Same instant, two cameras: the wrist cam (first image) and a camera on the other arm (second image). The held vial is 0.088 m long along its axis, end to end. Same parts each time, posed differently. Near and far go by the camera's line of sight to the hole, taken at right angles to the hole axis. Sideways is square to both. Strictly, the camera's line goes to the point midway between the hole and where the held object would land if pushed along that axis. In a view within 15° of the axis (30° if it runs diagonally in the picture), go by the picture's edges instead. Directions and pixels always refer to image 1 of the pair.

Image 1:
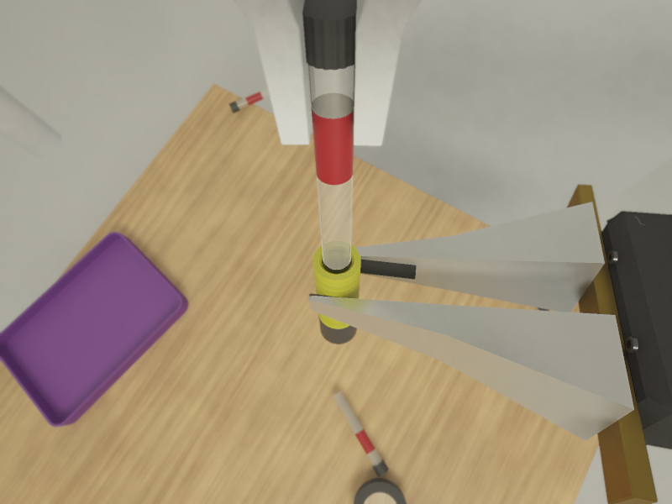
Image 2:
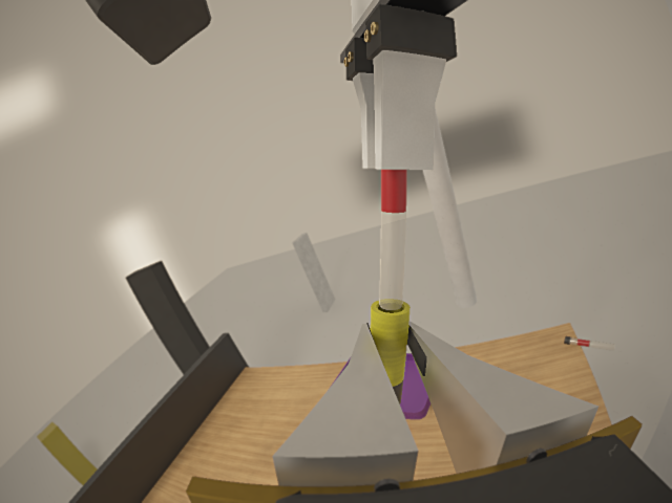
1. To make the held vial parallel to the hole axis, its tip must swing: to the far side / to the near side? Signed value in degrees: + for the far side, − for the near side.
0.0
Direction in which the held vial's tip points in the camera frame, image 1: [0.01, 0.59, 0.81]

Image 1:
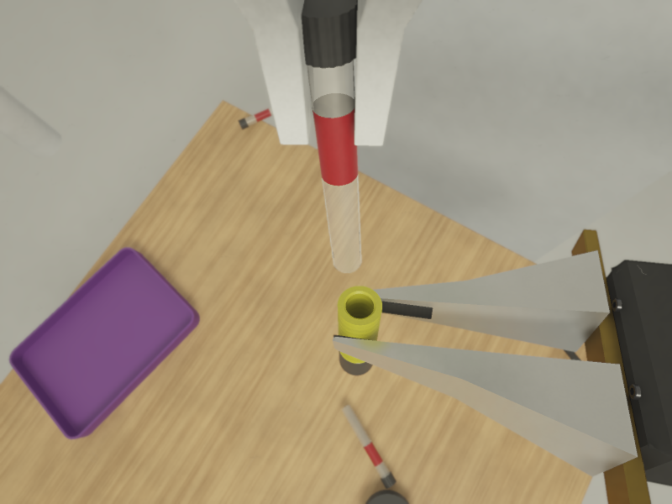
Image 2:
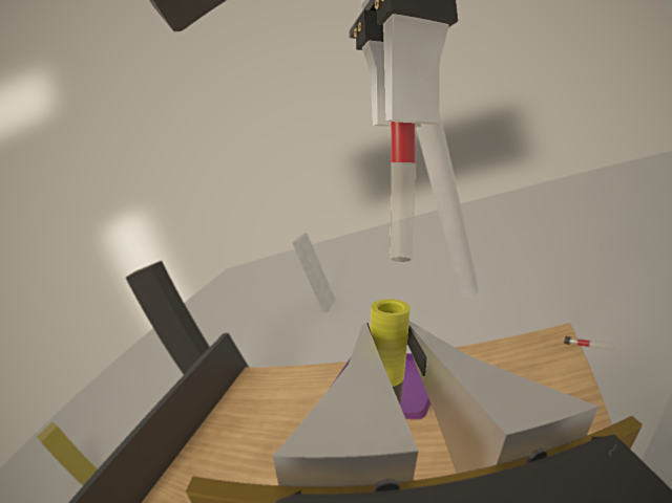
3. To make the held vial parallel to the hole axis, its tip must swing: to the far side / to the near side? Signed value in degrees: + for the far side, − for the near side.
1.4
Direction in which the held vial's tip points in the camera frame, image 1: [0.07, 0.61, 0.79]

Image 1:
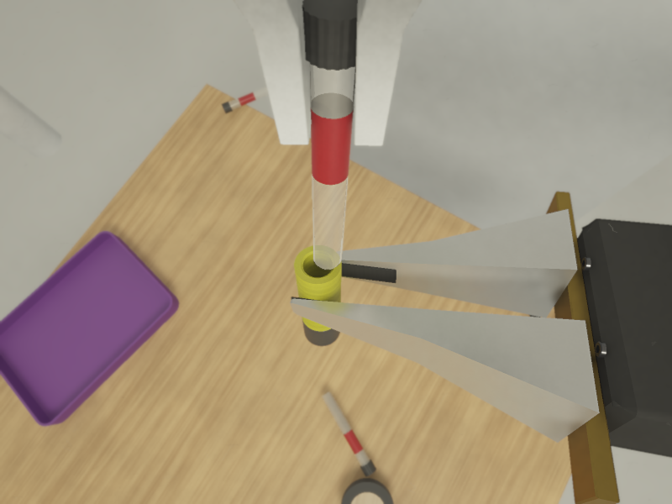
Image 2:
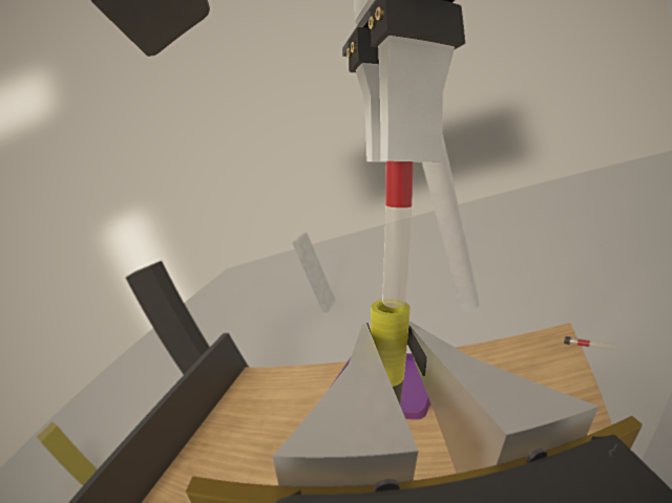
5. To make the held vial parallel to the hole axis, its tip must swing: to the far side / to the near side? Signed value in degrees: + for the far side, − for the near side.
-0.2
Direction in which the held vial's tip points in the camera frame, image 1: [-0.04, 0.59, 0.81]

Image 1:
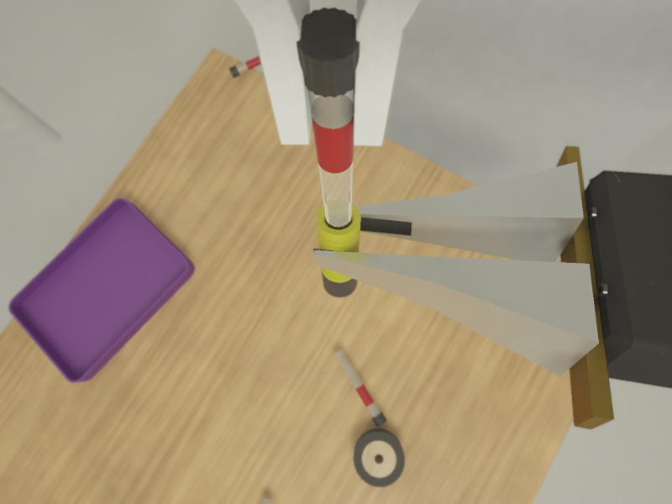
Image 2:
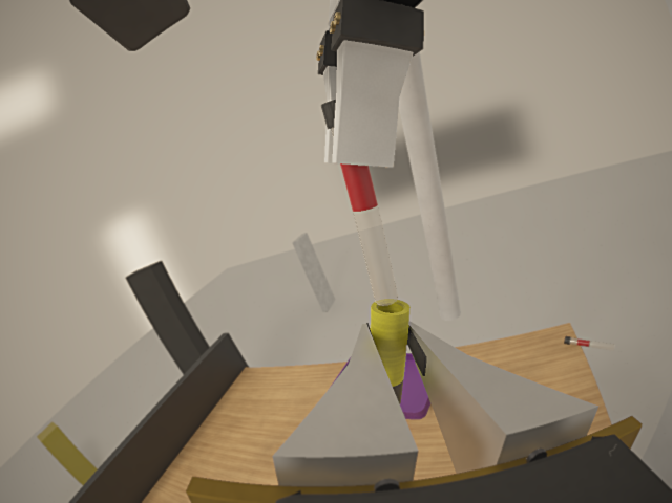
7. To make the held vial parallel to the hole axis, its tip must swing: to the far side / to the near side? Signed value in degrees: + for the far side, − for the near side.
-14.0
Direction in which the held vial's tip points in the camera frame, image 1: [0.02, 0.30, 0.95]

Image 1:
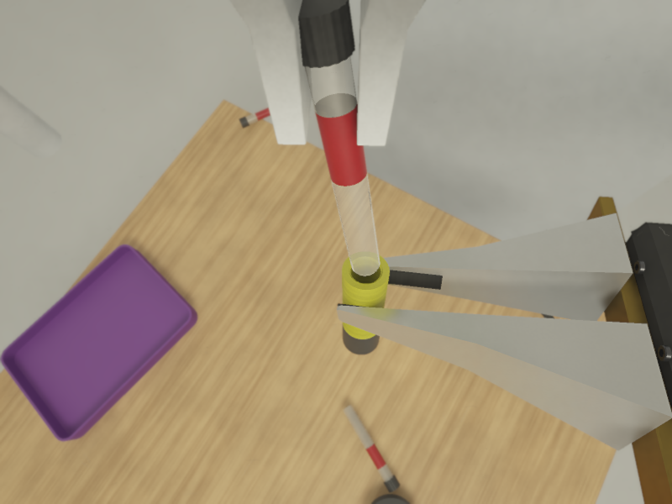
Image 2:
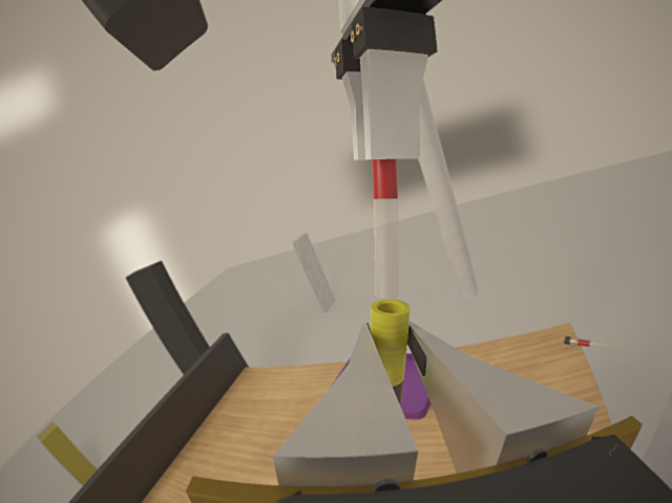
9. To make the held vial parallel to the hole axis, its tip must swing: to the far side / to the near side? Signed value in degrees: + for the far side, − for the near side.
0.3
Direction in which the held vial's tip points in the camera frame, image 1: [0.17, 0.63, 0.76]

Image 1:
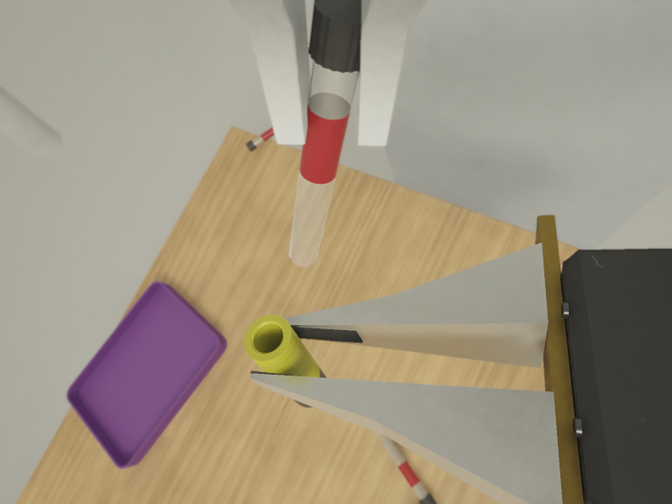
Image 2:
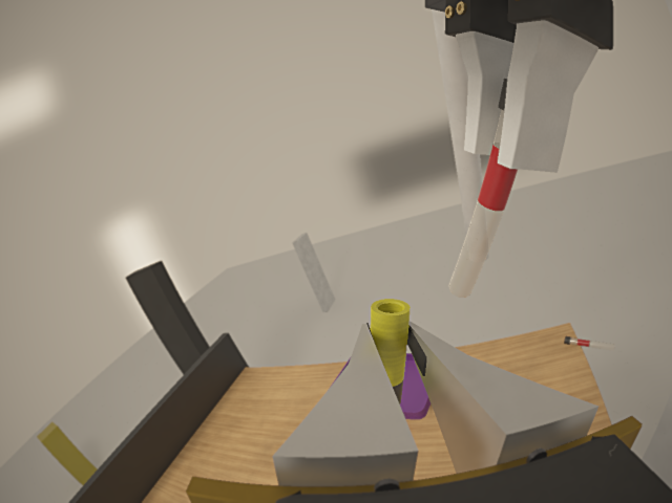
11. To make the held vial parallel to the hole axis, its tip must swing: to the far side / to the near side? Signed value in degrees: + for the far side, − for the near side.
-13.5
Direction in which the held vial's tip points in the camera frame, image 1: [-0.17, 0.57, 0.80]
